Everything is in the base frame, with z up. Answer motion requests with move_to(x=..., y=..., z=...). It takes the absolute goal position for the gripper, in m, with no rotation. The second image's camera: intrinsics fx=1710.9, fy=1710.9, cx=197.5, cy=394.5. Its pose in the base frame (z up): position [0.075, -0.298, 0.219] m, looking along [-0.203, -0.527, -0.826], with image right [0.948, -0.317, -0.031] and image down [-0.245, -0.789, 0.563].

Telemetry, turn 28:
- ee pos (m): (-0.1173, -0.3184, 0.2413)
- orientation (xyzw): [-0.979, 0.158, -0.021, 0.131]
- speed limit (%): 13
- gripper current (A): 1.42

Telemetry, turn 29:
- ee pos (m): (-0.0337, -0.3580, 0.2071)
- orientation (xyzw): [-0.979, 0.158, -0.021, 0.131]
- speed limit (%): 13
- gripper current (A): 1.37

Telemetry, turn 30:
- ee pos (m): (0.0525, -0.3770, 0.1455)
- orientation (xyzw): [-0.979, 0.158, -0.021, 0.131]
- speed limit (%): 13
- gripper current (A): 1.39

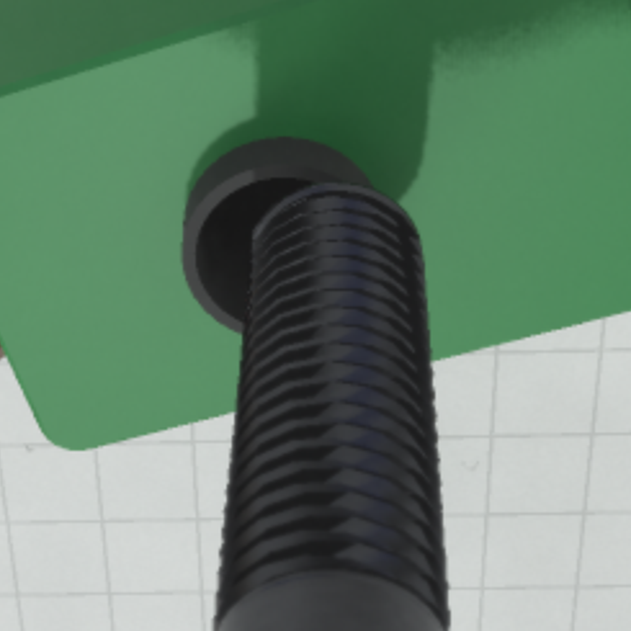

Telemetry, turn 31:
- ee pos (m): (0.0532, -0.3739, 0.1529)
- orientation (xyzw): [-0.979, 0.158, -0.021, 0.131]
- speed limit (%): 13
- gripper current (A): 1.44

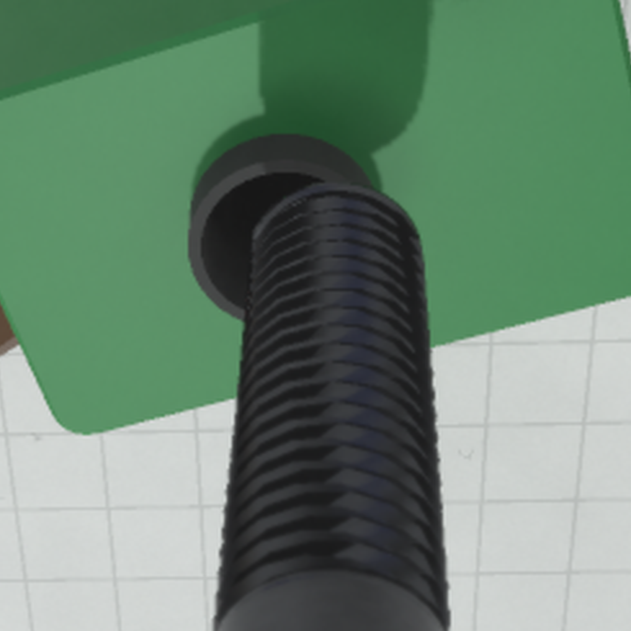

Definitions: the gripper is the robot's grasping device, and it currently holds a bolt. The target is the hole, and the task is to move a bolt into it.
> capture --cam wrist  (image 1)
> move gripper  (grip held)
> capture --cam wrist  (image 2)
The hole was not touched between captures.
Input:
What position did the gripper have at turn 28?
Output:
(-0.1173, -0.3184, 0.2413)

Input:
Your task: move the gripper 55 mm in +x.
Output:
move_to(x=0.1082, y=-0.3739, z=0.1529)

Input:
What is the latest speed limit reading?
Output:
13%
